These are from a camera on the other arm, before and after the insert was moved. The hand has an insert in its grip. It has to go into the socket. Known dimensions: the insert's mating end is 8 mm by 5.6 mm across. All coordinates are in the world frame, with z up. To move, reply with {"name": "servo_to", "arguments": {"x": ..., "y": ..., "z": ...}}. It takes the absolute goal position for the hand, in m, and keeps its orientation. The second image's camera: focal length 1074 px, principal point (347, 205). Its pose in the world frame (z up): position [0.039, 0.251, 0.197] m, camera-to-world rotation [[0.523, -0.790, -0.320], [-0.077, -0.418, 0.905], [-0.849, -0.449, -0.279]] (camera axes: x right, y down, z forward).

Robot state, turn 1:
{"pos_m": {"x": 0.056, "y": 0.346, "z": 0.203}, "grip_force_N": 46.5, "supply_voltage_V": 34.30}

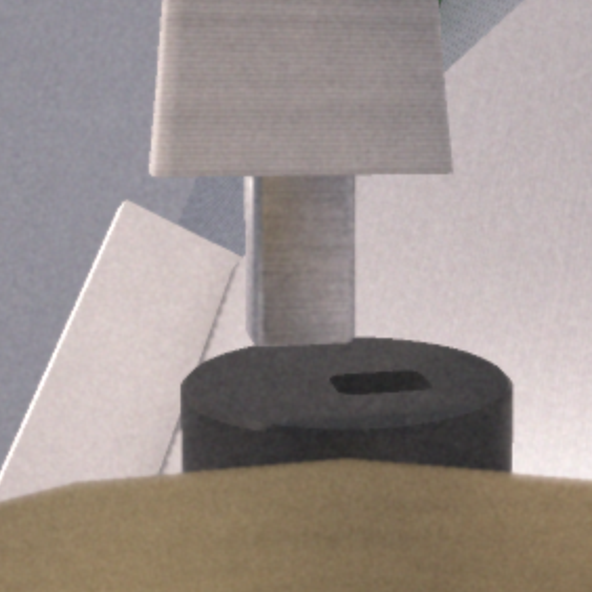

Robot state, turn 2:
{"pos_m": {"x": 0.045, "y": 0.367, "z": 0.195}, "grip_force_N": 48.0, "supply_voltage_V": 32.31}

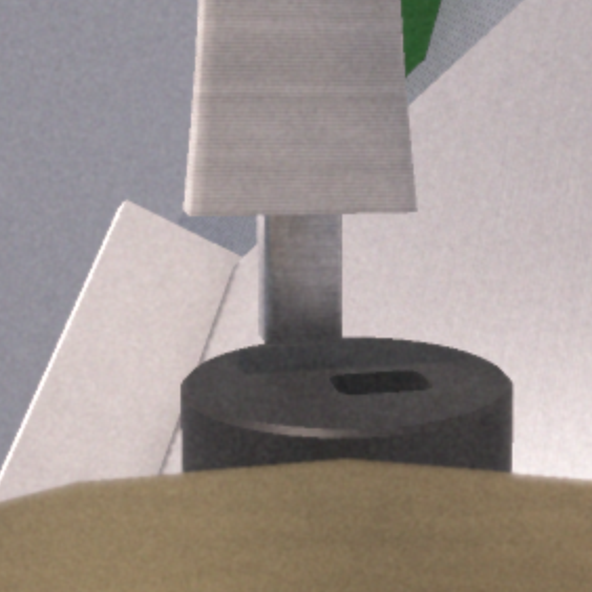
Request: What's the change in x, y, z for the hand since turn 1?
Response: {"x": -0.011, "y": 0.021, "z": -0.008}

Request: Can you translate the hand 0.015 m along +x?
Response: {"name": "servo_to", "arguments": {"x": 0.060, "y": 0.367, "z": 0.195}}

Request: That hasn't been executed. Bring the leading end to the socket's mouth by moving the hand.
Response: {"name": "servo_to", "arguments": {"x": 0.049, "y": 0.358, "z": 0.189}}
